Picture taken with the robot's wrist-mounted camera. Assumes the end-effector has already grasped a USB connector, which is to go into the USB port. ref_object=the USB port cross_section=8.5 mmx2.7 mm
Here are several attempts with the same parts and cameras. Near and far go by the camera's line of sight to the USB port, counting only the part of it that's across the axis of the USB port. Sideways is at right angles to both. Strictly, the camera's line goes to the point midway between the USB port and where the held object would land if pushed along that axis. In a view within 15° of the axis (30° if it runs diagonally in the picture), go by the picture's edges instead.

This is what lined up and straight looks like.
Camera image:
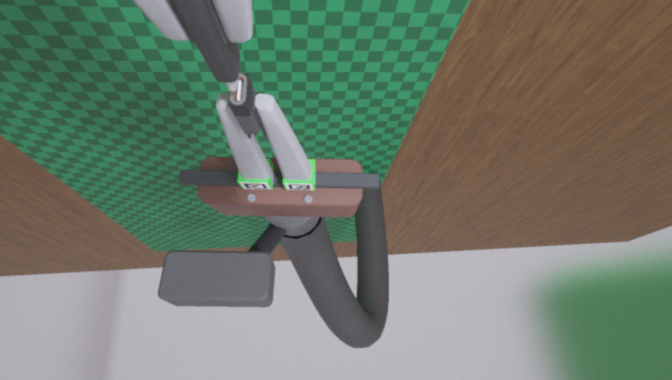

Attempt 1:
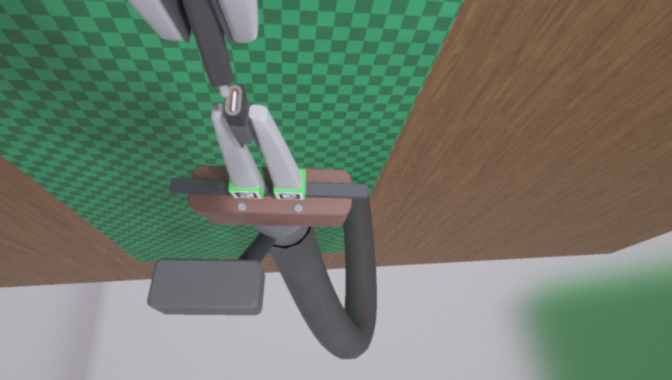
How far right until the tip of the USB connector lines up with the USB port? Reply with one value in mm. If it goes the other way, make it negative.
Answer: +1.3
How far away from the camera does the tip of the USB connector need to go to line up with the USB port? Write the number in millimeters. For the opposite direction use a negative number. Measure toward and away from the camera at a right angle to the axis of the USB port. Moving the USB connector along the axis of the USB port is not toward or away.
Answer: +0.9

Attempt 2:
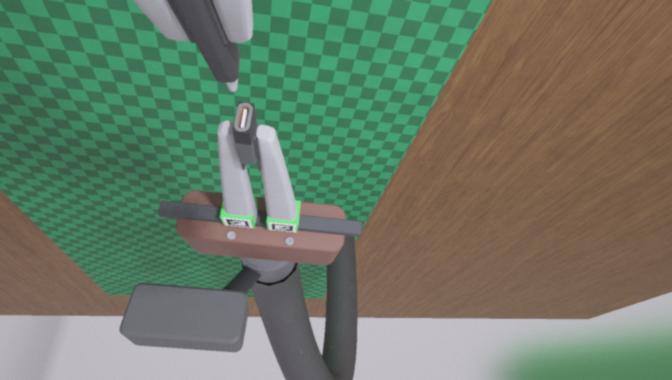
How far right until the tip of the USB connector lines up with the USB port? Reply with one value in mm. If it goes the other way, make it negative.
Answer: +0.7
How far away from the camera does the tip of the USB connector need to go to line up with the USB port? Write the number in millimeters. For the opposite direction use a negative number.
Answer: -5.6

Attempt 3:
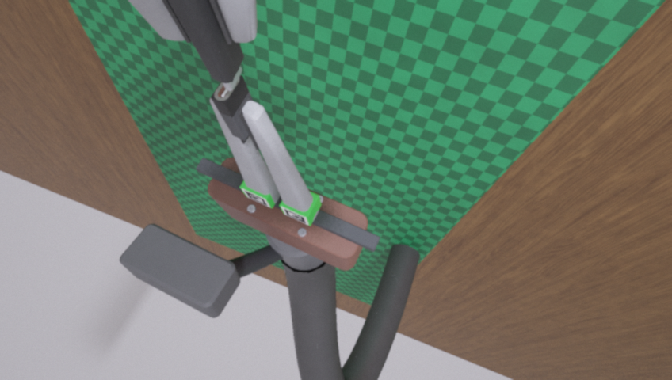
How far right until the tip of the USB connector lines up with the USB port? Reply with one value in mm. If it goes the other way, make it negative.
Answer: -2.9
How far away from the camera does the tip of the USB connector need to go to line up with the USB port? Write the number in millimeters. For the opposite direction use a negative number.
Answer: +3.7

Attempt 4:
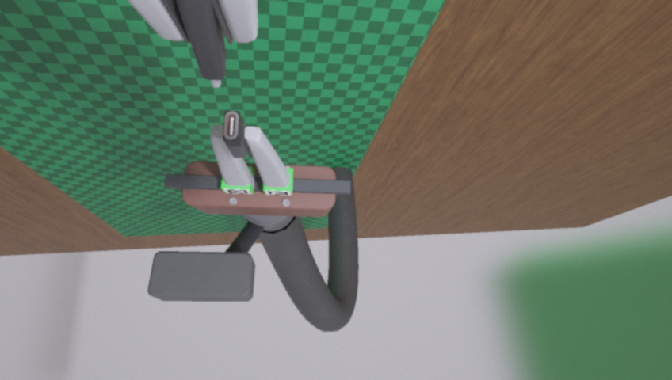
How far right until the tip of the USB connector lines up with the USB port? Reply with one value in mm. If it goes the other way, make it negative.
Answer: -2.5
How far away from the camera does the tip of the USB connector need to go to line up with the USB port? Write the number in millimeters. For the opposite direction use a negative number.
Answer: -5.2

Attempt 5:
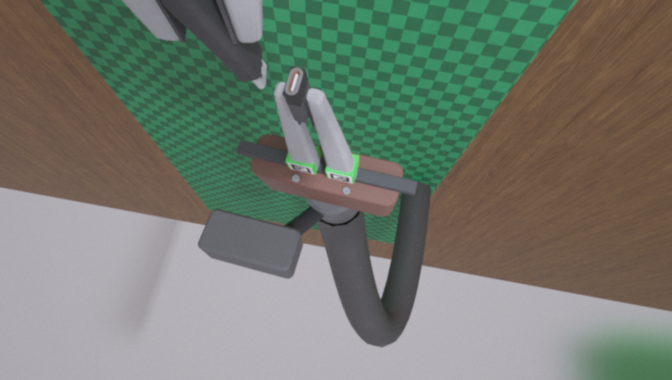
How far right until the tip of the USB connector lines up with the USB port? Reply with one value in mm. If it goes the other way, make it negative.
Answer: +8.6
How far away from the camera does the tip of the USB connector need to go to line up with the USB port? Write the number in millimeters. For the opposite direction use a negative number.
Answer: +7.3

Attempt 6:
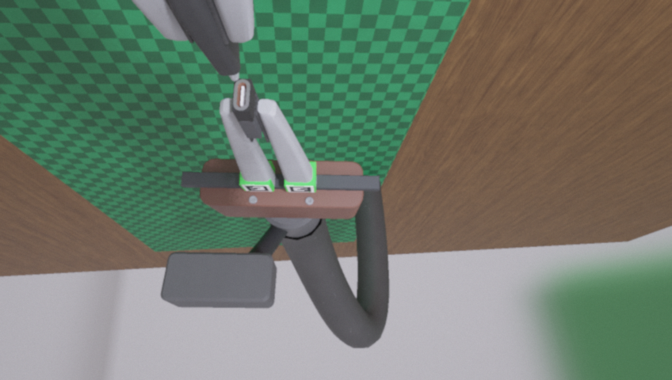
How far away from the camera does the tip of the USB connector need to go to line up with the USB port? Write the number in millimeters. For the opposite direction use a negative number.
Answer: -4.0
